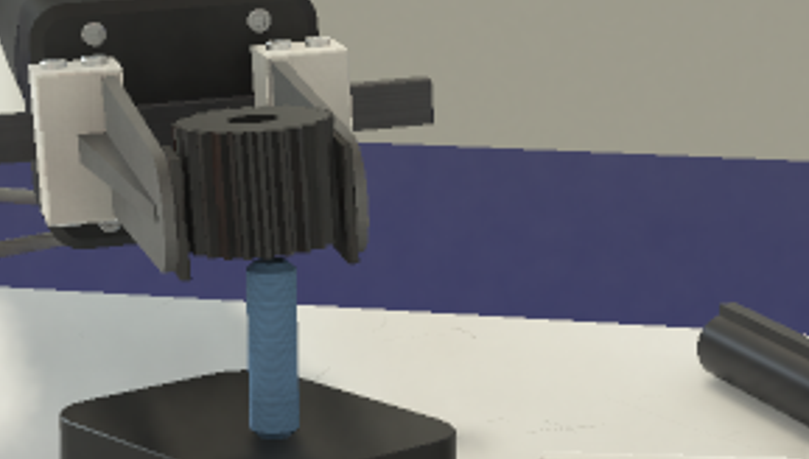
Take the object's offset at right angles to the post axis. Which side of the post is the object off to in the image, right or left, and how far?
Left, 1 mm
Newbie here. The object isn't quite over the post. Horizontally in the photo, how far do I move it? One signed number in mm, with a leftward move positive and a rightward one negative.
-1 mm
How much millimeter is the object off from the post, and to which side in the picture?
1 mm to the left
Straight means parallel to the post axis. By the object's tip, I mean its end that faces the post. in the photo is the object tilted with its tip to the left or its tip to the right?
right
